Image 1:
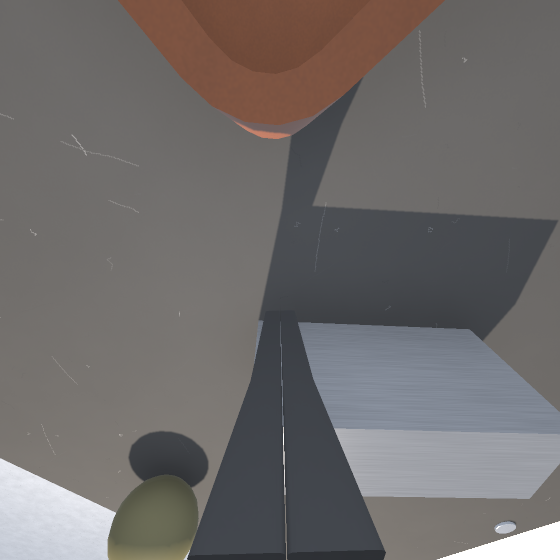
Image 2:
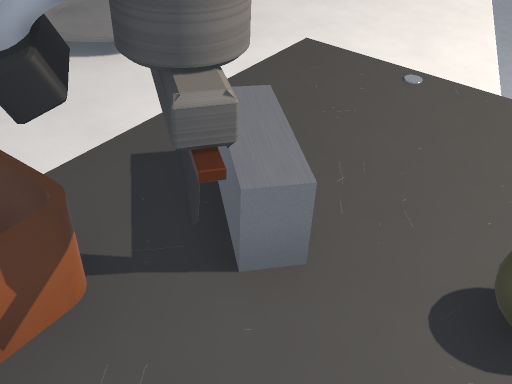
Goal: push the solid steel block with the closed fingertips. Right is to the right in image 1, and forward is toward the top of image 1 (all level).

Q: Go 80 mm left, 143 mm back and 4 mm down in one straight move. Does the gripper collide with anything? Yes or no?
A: Yes
